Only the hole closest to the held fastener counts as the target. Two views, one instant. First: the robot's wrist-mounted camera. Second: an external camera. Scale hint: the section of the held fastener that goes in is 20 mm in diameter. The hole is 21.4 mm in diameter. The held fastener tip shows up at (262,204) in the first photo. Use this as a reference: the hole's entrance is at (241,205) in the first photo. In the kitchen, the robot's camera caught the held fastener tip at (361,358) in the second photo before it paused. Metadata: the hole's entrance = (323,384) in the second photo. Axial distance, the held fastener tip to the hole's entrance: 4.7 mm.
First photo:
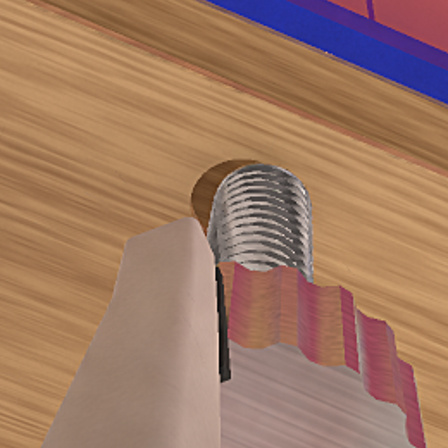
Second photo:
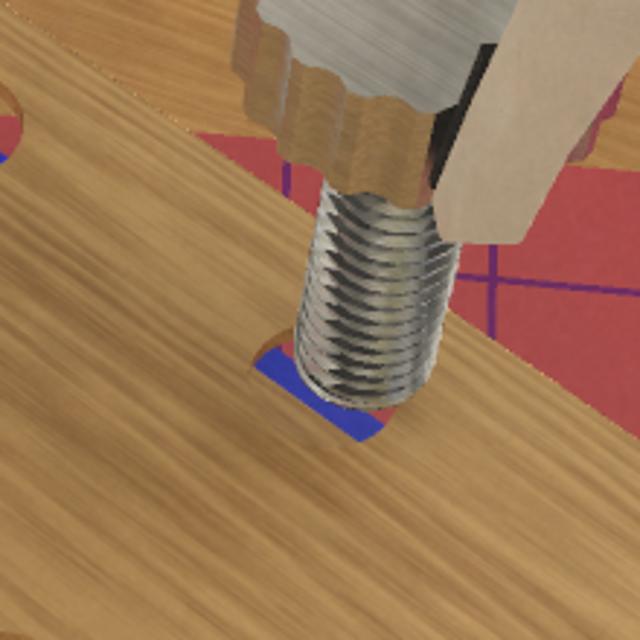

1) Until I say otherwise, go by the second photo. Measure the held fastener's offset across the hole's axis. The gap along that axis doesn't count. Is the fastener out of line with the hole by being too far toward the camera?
No

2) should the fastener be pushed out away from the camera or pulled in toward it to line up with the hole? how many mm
pulled in toward the camera, 2.7 mm

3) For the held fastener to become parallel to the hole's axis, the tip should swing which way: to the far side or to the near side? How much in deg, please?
far side, 1 deg

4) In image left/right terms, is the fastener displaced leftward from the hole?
No

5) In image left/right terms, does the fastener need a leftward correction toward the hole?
Yes

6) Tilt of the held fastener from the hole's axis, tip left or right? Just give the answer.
right

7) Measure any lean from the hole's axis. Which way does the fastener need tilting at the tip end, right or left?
Left

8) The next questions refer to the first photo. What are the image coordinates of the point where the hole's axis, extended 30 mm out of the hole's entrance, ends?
(241,287)

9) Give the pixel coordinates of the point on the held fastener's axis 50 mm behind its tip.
(251,355)

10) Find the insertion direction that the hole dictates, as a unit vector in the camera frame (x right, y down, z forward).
[0.06, -0.43, 0.90]

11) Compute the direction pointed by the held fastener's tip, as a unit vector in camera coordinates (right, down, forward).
[0.11, -0.41, 0.91]

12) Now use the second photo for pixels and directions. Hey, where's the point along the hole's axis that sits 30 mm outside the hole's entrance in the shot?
(358,258)

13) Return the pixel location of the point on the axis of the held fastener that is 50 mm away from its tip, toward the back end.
(411,123)

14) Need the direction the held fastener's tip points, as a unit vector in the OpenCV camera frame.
[0.07, 0.51, 0.86]

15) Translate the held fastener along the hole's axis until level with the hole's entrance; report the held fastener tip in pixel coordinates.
(356,377)

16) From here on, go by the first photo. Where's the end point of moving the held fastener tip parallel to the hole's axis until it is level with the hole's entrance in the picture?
(261,193)

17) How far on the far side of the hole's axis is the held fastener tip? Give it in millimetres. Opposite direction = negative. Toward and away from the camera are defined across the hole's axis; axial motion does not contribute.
-2.7

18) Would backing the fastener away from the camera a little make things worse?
No
